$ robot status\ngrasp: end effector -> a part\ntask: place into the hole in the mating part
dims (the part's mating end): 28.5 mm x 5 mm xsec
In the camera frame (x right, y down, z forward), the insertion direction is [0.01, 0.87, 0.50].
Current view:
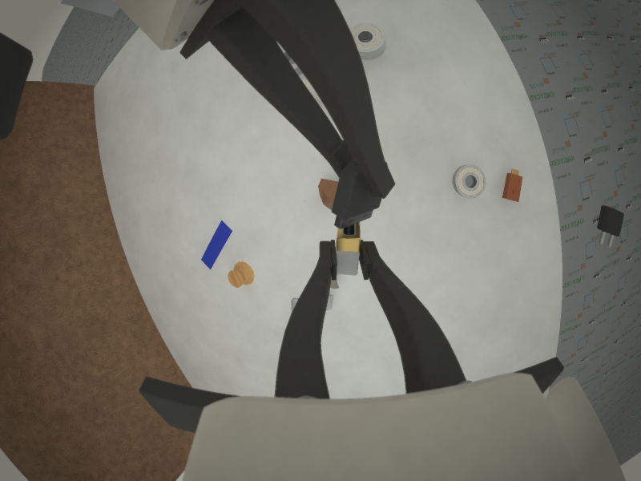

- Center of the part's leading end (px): (353, 221)
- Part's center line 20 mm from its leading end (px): (363, 186)
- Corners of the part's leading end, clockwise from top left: (332, 225), (364, 213), (371, 217), (340, 229)
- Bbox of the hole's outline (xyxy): [343, 210, 354, 235]
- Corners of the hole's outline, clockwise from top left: (345, 210), (354, 211), (354, 235), (343, 234)
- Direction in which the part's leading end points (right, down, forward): [-0.19, 0.84, 0.52]
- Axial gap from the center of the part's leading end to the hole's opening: 2 mm
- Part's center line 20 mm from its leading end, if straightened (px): (355, 184)
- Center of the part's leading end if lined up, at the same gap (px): (349, 218)
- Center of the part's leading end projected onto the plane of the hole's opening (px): (353, 224)
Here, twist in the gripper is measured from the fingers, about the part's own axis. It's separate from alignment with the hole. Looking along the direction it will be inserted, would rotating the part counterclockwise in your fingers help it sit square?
No
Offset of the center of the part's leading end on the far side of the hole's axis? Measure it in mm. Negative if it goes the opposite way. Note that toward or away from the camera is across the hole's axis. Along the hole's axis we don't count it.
-3
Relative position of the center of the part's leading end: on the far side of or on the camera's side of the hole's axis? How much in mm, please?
Camera's side, 3 mm
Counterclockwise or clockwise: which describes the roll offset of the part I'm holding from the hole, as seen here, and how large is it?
Clockwise, 37°.
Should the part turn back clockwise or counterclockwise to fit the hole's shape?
counterclockwise
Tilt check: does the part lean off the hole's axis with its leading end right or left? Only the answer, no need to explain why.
Left
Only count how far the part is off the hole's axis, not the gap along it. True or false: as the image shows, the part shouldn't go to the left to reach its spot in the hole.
False
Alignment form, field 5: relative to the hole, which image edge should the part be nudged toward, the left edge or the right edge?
Left edge
